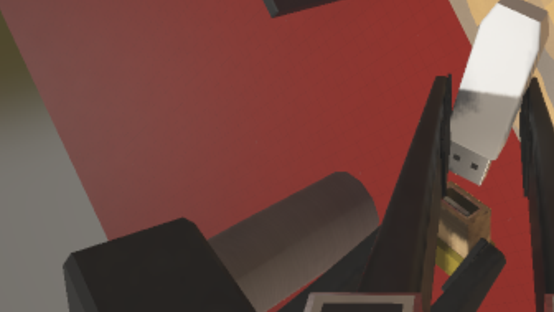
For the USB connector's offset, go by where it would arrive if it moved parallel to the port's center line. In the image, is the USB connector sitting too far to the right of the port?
Yes
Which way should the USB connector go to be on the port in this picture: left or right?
left
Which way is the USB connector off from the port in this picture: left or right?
right
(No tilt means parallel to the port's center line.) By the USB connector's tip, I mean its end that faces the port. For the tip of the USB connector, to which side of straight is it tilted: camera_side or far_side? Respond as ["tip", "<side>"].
["tip", "far_side"]
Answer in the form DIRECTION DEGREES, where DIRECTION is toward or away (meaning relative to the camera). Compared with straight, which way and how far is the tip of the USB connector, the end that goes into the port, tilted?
away 6
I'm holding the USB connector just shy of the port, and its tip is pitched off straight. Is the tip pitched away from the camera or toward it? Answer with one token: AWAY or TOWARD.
AWAY
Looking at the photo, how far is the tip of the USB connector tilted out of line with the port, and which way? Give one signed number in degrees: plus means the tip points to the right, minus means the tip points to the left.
-15°
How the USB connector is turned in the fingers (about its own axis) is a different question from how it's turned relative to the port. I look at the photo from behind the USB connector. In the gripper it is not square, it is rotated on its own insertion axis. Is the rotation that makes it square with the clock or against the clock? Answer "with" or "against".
against
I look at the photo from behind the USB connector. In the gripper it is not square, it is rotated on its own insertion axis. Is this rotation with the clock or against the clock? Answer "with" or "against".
with
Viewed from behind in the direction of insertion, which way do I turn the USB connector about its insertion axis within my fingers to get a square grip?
Anticlockwise
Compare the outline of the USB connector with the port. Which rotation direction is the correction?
Clockwise
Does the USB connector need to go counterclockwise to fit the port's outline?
No
